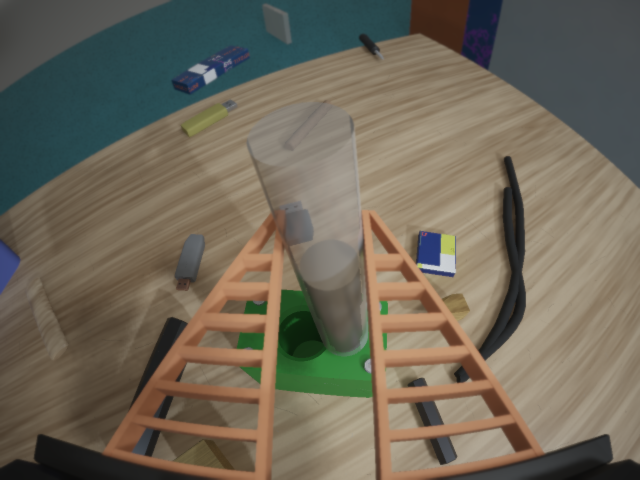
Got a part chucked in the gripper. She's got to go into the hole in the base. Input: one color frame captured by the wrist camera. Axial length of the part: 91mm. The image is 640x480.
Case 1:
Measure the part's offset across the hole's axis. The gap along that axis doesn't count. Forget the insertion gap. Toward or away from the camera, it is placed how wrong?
Too much toward the camera
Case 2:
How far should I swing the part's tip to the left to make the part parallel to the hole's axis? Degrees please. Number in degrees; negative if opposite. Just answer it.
3
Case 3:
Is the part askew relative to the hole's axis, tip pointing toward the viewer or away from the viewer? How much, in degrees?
Toward, 2°
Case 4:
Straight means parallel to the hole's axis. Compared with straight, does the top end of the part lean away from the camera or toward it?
away
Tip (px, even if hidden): (344, 335)
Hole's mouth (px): (302, 332)
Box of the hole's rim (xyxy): [276, 309, 327, 356]
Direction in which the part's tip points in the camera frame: [0.13, 0.58, 0.80]
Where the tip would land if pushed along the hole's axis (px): (345, 337)
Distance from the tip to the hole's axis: 16.8 mm
